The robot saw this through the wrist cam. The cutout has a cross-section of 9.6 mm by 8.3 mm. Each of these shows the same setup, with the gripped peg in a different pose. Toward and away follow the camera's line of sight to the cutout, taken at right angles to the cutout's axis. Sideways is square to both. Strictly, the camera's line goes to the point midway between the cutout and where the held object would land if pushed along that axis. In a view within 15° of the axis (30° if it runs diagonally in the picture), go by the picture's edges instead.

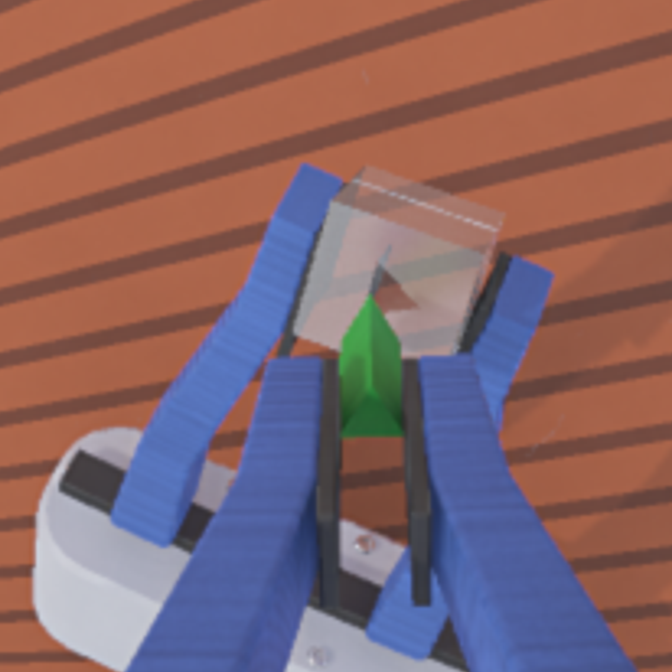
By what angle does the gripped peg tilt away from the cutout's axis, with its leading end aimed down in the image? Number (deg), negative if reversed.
-5

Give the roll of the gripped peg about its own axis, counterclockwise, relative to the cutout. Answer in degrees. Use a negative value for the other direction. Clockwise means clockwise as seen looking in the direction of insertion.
-14

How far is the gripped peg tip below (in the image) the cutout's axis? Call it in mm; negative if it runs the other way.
2.1

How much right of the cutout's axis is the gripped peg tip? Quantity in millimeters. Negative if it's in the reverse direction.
-0.7
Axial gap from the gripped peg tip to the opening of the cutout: 7.7 mm

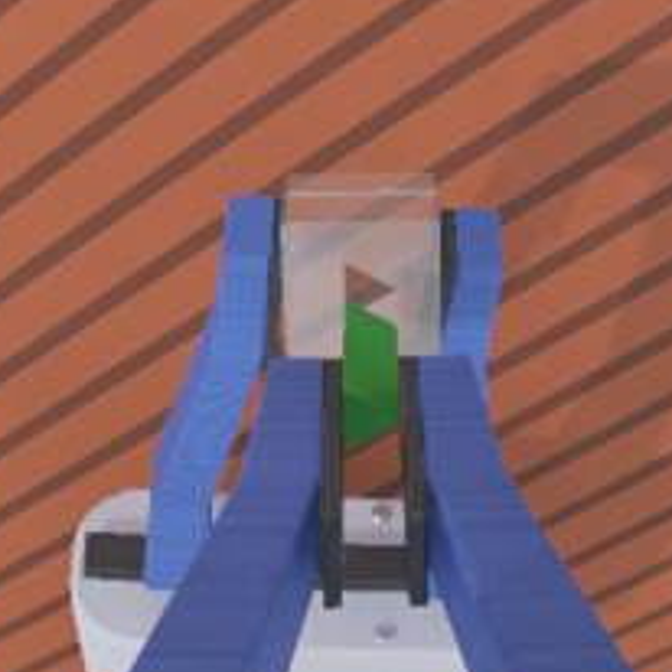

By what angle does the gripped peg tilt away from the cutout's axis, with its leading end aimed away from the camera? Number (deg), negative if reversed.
0

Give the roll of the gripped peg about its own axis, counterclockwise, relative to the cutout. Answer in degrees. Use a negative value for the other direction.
0

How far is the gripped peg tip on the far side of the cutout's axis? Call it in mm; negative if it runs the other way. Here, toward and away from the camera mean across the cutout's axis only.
0.0

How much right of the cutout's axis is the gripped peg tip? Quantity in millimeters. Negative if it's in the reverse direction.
0.0
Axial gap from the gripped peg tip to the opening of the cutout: 12.8 mm

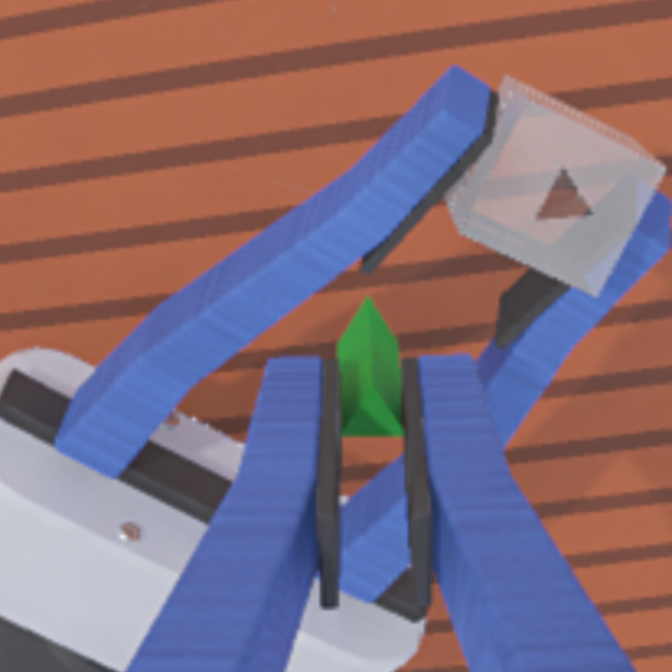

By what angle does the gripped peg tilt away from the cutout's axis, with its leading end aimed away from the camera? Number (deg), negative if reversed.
-4

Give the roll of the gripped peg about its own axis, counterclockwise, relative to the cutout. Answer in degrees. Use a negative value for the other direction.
-3

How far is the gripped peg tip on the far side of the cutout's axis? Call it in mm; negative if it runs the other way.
3.3

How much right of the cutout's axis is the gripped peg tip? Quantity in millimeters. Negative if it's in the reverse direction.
-34.7
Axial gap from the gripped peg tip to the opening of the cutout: 9.1 mm

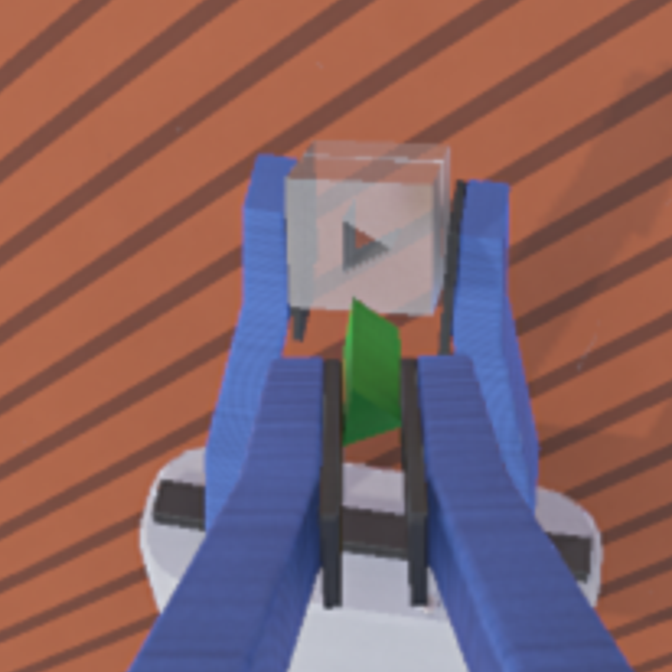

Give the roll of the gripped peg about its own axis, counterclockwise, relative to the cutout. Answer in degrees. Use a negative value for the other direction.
-9

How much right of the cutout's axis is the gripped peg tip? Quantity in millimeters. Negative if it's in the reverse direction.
6.3
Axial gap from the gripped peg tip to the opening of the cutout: 27.2 mm

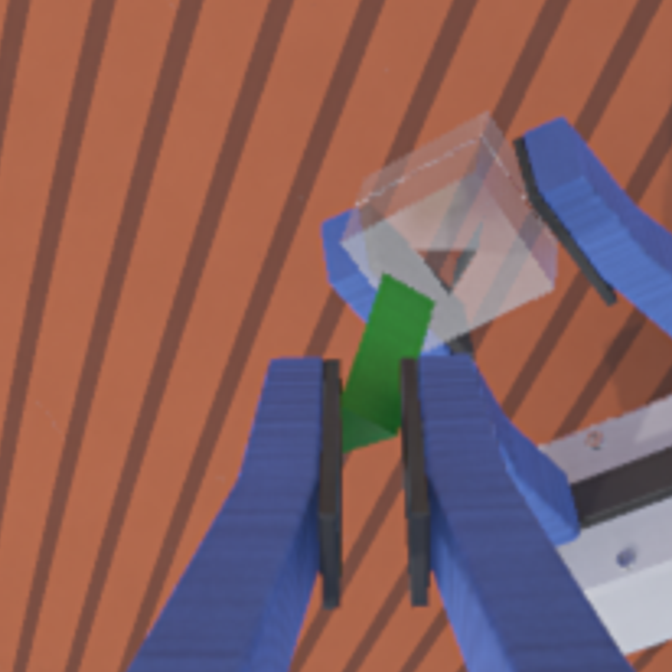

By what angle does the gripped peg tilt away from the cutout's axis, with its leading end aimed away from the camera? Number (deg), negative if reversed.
-7

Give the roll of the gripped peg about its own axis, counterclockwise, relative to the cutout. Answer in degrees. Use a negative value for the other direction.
-33

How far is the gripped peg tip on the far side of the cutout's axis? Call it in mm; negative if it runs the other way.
-0.5

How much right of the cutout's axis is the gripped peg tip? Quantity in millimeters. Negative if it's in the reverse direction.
-5.7
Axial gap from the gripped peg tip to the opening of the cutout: 12.9 mm

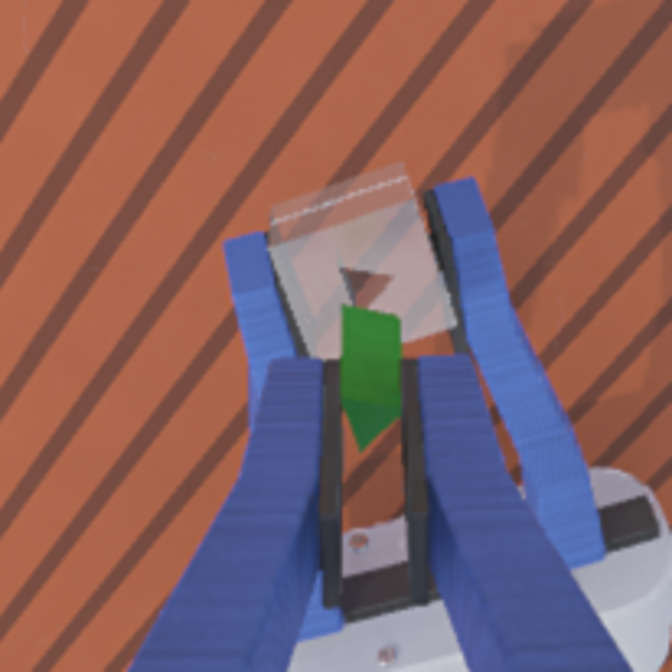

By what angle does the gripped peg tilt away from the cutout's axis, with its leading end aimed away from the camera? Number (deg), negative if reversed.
-3

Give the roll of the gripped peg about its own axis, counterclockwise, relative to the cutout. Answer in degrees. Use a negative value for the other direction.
-2

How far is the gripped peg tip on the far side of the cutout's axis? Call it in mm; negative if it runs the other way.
-1.7

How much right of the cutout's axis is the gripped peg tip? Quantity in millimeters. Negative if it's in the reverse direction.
-0.3
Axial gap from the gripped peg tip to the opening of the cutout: 20.2 mm
